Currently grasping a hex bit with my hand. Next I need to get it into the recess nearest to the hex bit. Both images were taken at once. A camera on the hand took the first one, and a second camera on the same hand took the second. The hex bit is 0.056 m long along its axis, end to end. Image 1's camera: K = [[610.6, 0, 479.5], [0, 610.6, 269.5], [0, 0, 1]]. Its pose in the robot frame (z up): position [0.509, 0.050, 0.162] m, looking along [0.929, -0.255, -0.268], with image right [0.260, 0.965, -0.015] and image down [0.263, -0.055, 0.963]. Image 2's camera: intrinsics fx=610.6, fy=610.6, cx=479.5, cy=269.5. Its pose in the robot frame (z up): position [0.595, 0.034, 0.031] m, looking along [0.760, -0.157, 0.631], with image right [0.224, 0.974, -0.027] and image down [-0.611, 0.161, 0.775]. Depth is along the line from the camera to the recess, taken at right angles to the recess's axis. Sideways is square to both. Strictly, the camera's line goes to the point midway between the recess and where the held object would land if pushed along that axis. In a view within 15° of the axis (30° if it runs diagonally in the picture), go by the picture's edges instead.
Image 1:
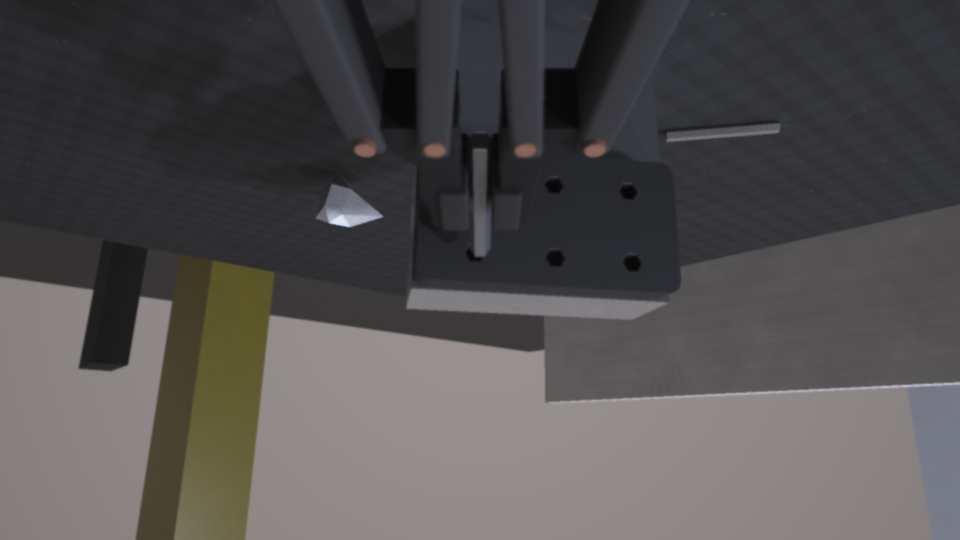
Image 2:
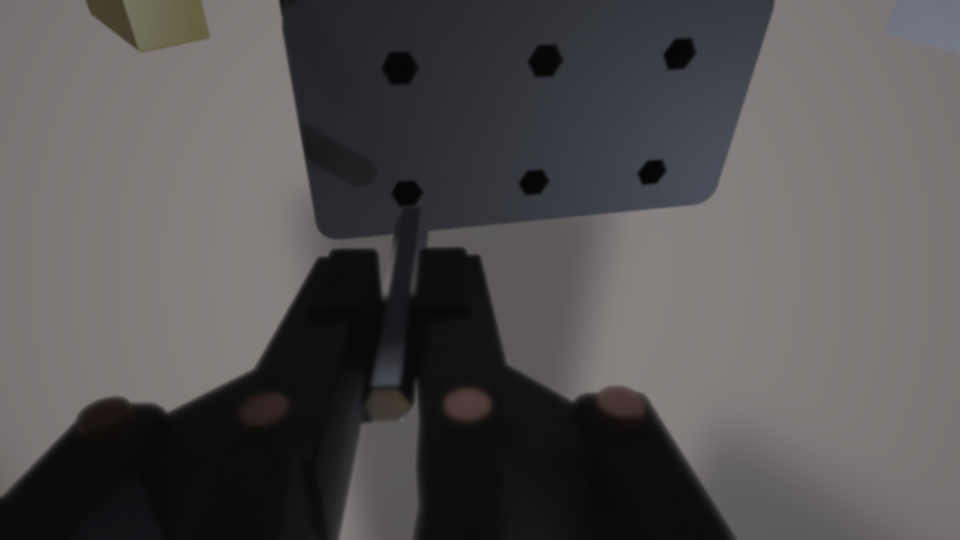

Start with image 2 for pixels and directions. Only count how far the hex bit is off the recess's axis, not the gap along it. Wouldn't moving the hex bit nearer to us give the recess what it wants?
Yes
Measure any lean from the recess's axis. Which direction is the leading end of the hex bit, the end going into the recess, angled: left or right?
right
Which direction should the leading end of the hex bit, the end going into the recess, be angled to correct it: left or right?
left
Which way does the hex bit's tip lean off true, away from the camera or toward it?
Away
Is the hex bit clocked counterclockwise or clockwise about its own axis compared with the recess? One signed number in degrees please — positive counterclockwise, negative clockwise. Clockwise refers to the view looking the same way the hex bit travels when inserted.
0
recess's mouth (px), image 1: (474, 252)
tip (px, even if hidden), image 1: (480, 248)
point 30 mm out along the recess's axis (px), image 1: (491, 222)
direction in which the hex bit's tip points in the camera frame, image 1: [0.00, 0.44, 0.90]
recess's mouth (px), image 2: (406, 193)
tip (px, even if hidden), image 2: (412, 219)
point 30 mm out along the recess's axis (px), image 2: (425, 283)
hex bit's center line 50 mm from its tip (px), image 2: (391, 373)
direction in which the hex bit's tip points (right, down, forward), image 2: [-0.04, -0.48, 0.88]
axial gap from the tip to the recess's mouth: 8.2 mm
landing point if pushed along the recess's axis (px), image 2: (408, 198)
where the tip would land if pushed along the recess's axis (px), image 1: (475, 256)
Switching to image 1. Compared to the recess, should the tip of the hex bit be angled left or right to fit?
Left.
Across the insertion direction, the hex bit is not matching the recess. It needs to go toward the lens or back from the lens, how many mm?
Back from the lens, 1.0 mm.
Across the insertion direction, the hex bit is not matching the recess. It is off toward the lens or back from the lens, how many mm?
Toward the lens, 1.0 mm.
